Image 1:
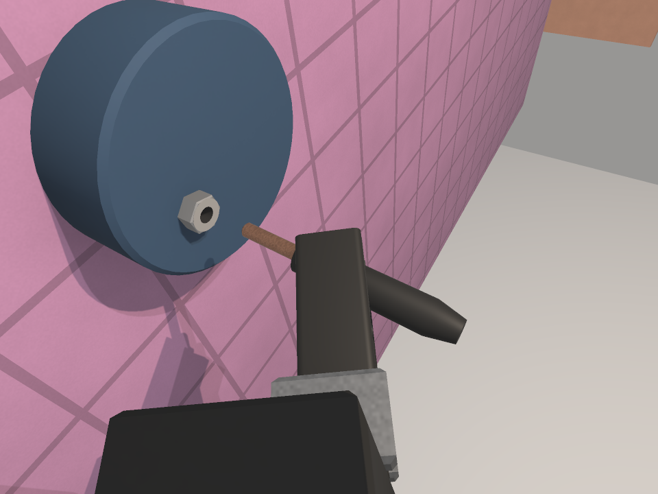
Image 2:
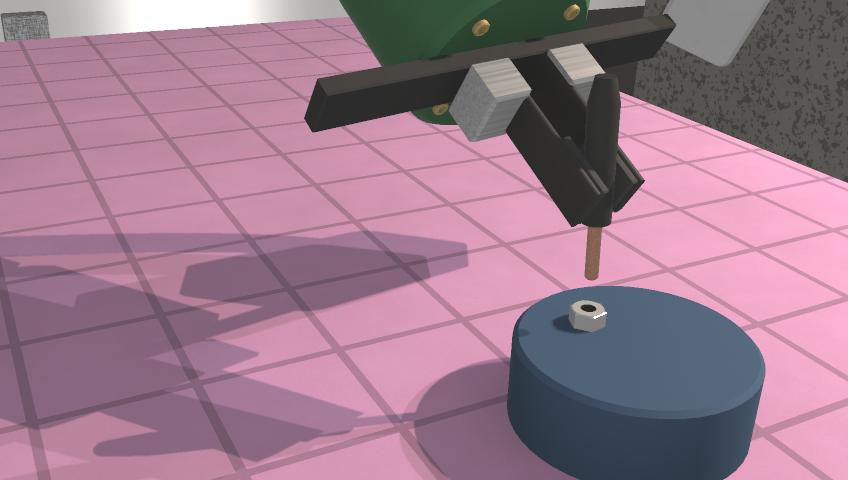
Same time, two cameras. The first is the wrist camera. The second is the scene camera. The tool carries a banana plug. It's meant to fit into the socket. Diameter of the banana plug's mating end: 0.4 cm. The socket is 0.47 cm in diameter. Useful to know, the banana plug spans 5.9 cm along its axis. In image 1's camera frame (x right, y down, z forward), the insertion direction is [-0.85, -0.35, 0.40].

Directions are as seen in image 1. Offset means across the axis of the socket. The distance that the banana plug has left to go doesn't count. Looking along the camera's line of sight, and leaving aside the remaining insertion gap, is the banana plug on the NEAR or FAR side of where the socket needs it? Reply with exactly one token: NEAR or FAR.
FAR
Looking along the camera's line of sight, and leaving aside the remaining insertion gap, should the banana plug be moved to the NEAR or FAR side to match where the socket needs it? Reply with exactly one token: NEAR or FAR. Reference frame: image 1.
NEAR
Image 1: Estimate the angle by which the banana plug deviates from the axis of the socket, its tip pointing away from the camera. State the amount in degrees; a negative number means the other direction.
-1
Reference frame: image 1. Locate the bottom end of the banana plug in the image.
(245, 228)
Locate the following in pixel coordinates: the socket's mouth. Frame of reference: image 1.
(206, 215)
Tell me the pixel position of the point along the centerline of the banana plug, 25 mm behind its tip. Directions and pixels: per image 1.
(324, 266)
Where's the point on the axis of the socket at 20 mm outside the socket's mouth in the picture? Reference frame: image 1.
(265, 240)
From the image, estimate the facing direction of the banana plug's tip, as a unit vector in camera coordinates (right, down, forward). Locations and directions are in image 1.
[-0.84, -0.38, 0.38]
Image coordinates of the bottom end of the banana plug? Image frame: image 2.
(591, 278)
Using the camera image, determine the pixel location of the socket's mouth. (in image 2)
(588, 308)
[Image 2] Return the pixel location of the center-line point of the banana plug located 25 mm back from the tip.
(597, 198)
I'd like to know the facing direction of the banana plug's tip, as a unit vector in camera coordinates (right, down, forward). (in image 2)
[0.01, 0.91, 0.42]
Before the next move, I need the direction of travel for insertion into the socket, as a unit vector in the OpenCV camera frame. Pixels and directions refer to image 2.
[-0.03, 0.91, 0.42]
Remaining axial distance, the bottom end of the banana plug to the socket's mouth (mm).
11 mm
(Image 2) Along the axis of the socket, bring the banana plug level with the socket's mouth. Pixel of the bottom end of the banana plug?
(587, 312)
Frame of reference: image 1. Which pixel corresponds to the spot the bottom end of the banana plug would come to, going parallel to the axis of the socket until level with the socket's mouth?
(213, 215)
